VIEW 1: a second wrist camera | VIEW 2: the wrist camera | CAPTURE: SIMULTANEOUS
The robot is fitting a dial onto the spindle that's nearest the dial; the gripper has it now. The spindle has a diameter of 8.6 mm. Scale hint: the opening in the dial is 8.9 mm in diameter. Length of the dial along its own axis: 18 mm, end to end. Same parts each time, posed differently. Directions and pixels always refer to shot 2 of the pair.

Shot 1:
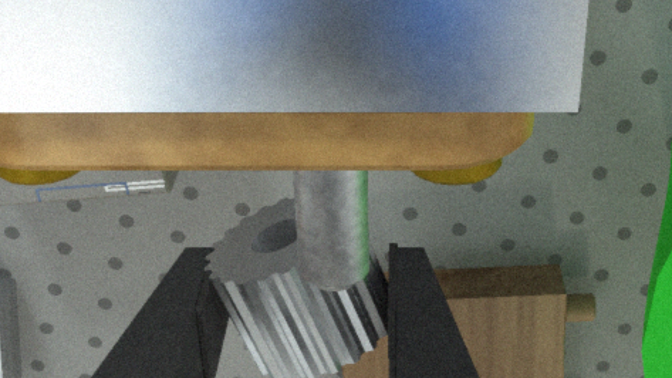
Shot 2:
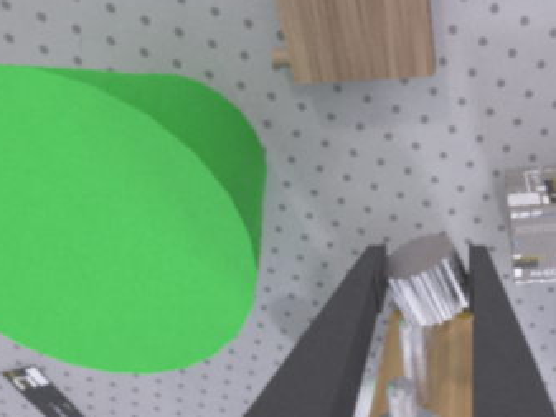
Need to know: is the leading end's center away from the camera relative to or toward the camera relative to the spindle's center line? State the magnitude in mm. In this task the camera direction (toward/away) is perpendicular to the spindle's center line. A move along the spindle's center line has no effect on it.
4.7 mm toward

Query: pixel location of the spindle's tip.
(411, 317)

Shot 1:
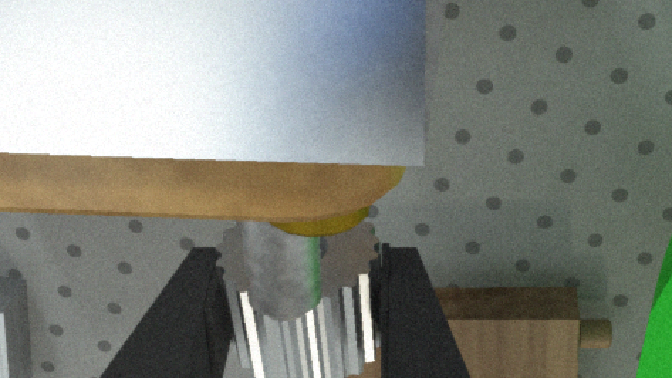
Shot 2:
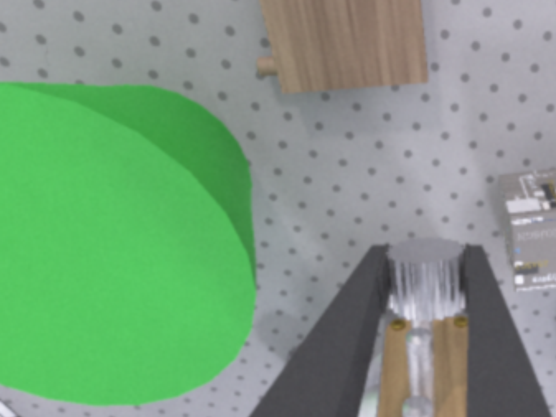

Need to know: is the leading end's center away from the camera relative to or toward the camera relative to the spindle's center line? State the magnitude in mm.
0.7 mm away

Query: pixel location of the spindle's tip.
(418, 331)
